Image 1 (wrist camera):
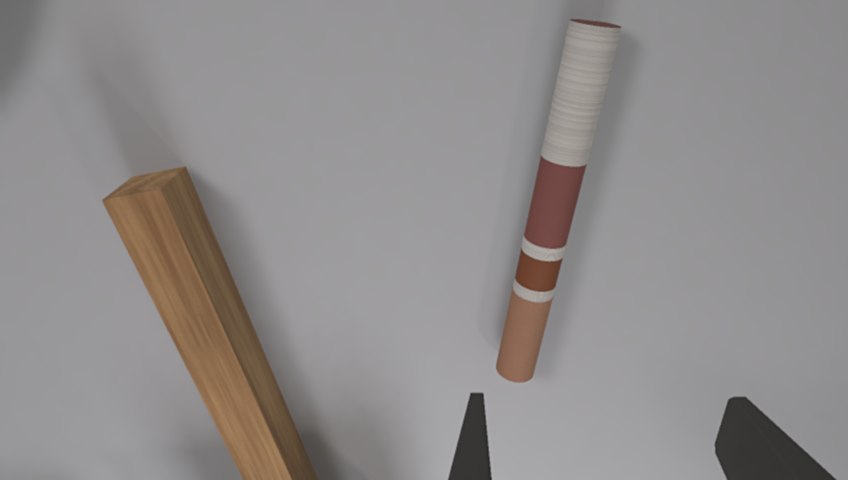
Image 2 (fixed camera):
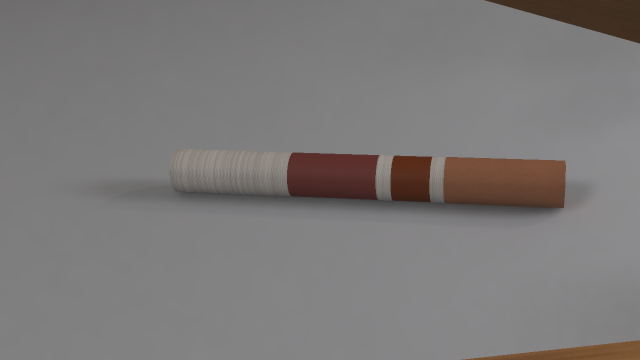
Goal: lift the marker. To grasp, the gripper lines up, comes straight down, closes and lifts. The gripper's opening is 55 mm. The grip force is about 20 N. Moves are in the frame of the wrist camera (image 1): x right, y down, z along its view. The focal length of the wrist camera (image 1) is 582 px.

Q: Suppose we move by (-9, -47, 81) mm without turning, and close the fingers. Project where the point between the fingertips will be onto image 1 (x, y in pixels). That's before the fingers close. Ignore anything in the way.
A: (508, 226)

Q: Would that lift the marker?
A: Yes.

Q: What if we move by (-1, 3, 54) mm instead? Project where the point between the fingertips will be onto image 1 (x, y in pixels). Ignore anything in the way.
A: (547, 376)

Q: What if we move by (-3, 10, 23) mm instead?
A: (563, 432)

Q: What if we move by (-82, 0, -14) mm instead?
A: (228, 440)

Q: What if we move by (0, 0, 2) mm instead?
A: (598, 417)

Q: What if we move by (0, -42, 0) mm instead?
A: (600, 238)

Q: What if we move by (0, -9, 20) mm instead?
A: (577, 361)

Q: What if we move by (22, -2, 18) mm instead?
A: (663, 392)
